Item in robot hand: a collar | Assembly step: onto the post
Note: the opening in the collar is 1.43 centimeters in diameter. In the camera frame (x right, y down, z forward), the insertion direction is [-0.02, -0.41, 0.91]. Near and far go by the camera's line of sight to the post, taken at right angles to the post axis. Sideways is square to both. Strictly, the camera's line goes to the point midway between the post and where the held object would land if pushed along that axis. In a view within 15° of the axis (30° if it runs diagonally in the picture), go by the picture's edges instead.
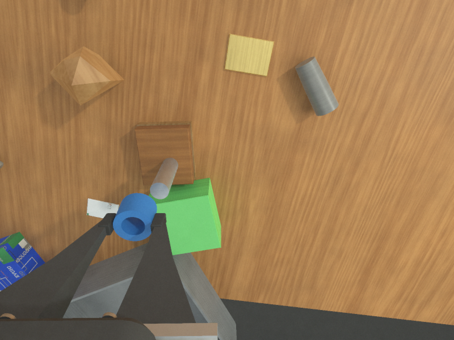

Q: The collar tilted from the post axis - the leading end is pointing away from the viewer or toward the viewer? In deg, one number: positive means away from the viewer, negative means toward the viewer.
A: -2.3
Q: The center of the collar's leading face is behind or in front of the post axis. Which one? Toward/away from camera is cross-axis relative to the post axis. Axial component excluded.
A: behind
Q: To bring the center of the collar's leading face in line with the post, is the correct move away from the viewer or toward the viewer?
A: toward
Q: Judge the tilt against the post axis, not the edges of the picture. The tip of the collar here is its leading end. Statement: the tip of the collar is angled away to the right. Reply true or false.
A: false
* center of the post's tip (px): (159, 191)
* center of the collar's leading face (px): (139, 207)
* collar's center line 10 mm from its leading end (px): (136, 216)
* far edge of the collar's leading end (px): (133, 220)
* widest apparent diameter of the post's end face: 19 px
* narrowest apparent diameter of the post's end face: 16 px
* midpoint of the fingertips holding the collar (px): (136, 217)
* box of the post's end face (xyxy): [149, 182, 168, 199]
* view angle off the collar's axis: 37.4°
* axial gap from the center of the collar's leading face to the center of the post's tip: 17.3 mm
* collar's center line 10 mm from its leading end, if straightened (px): (134, 215)
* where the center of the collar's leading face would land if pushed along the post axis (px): (145, 195)
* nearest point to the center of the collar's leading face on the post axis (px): (154, 203)
